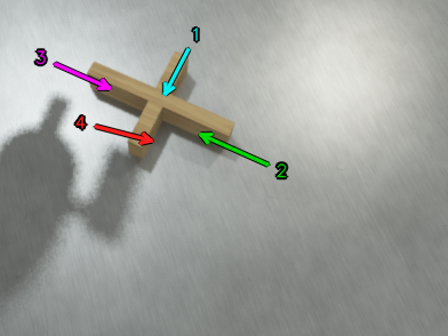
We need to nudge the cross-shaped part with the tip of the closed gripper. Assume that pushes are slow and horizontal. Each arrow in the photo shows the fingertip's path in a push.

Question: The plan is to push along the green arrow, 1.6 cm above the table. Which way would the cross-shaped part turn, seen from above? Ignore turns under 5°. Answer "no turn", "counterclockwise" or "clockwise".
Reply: no turn
